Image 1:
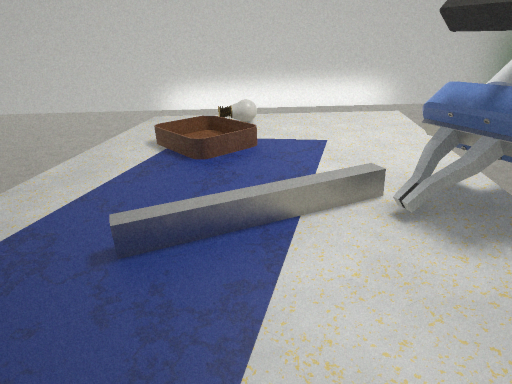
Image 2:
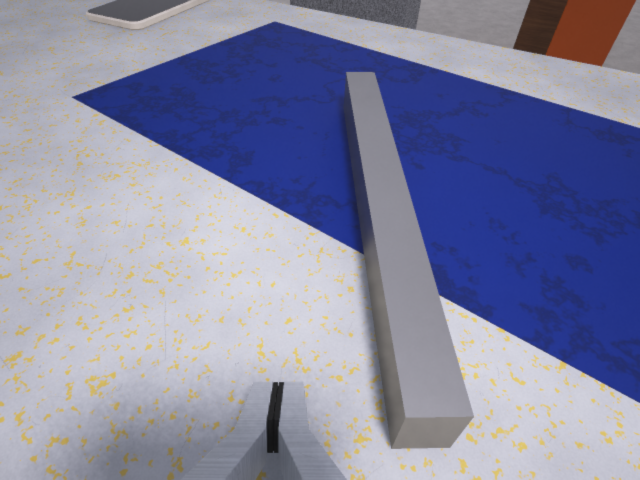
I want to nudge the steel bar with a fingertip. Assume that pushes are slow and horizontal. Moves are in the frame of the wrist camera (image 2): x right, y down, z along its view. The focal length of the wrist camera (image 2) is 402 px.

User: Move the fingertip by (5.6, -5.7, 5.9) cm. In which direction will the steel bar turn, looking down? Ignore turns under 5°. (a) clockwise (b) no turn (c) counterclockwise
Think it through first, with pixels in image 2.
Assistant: The push goes from (278, 396) to (403, 235).
In image 2, it goes mostly up.
The center of mass is at (379, 193). Projected to the push's height, it's at (378, 199).
The push's line passes right of the center of mass.
Pushing up, right of the center of mass, turns it counterclockwise.
Answer: c
